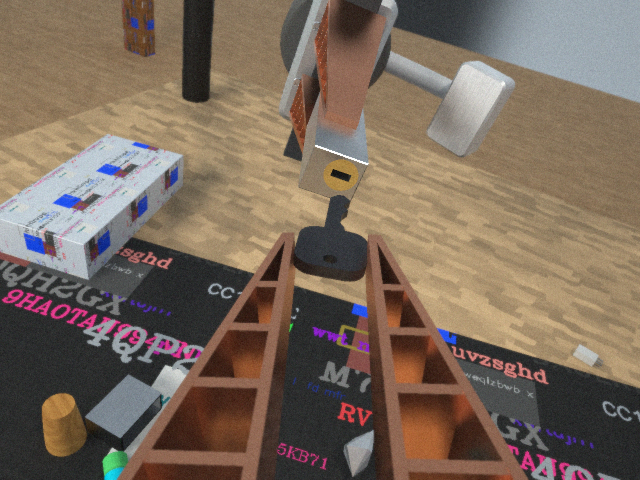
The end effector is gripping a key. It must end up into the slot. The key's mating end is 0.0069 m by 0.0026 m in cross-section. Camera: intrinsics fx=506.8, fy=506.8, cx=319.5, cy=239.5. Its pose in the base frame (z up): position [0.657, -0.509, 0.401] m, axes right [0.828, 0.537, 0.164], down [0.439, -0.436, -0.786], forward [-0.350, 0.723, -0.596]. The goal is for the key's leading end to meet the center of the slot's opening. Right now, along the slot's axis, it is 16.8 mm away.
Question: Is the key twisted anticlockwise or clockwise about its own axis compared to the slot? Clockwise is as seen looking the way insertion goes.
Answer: anticlockwise
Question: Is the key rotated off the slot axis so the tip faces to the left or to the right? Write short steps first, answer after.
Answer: Tip at [340, 198]
30 mm back along its center line: [332, 244]
If it were straight, that would be at [340, 250]
The difference has a component of 7.9 px to the left
At about 3.42 px/mm, that's 7.9 / 3.42 = 2.3 mm
Its rear end leans asin(2.3 / 30) = 4° that way, so its tip points to the right
Answer: right
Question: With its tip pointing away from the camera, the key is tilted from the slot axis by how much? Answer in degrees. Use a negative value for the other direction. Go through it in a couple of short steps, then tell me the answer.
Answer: Tip at [340, 198]
30 mm back along its center line: [332, 244]
If it were straight, that would be at [340, 250]
The difference has a component of 5.5 px nearer to the camera
At about 2.77 px/mm, that's 5.5 / 2.77 = 2.0 mm
Its rear end leans asin(2.0 / 30) = 4° that way, so its tip points further from the camera
Answer: 4
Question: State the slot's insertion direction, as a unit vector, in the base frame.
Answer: [-0.51, 0.86, -0.03]
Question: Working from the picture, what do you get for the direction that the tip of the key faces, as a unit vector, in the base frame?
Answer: [-0.43, 0.90, -0.08]
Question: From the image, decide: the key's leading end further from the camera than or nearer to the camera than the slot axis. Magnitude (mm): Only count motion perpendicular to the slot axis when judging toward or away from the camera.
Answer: 0.0 mm
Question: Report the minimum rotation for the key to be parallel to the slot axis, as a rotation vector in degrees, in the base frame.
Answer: [2, 2, 5]
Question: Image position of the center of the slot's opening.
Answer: [340, 175]
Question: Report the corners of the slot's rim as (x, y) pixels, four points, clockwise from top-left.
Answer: [333, 168], [351, 175], [348, 181], [330, 175]
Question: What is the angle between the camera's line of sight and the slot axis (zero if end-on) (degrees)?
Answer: 28
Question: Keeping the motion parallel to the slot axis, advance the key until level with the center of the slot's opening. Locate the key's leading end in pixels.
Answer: [340, 175]
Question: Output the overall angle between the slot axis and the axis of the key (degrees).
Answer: 6
